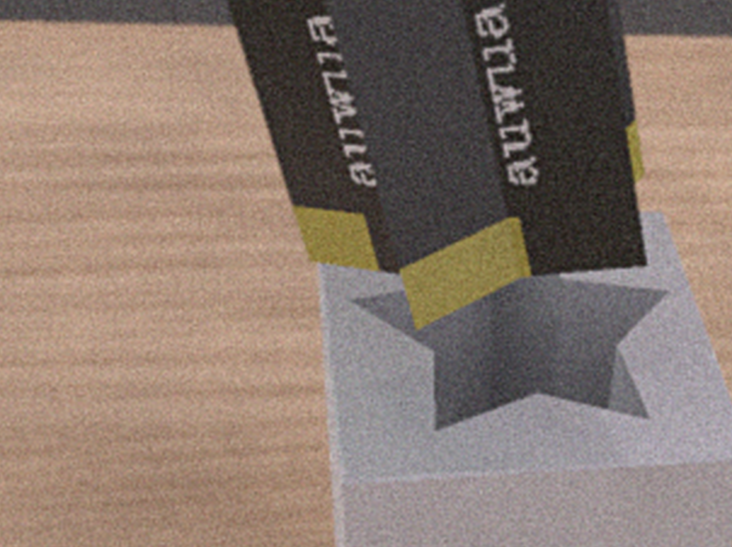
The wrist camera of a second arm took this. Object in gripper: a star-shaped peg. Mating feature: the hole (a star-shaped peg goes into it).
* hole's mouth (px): (522, 328)
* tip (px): (494, 237)
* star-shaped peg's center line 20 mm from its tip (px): (455, 62)
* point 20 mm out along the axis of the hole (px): (531, 194)
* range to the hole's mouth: 18.0 cm
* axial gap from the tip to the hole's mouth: 17.2 mm
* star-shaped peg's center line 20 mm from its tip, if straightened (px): (502, 77)
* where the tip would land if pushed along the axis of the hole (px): (489, 352)
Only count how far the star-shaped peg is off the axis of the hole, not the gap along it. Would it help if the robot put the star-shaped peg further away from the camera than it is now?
Yes
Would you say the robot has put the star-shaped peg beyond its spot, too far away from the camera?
No
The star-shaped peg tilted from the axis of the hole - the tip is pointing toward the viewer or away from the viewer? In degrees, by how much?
toward, 12°
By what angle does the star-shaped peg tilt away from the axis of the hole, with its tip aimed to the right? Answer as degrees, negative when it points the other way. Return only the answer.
+15
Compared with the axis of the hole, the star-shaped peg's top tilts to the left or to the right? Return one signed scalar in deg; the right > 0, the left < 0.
-15
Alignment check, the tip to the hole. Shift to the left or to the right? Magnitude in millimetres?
right, 3.9 mm
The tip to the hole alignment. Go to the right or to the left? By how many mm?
right, 3.9 mm
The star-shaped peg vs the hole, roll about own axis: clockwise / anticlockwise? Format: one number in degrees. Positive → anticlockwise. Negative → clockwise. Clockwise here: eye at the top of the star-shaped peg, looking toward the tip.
+7
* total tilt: 19°
